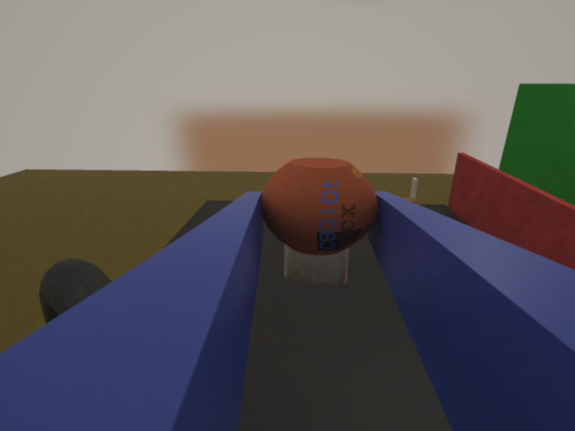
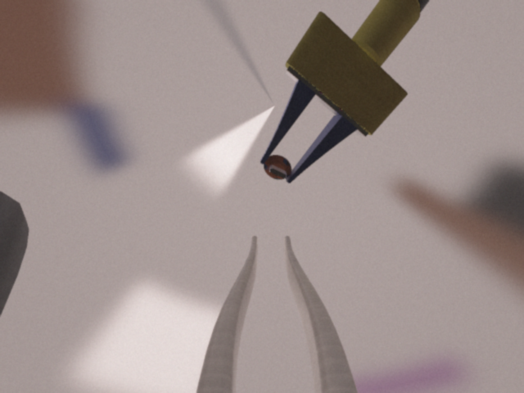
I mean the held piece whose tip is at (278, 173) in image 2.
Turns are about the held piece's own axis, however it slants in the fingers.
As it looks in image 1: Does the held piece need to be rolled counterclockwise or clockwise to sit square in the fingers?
counterclockwise
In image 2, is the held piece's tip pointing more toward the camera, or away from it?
toward
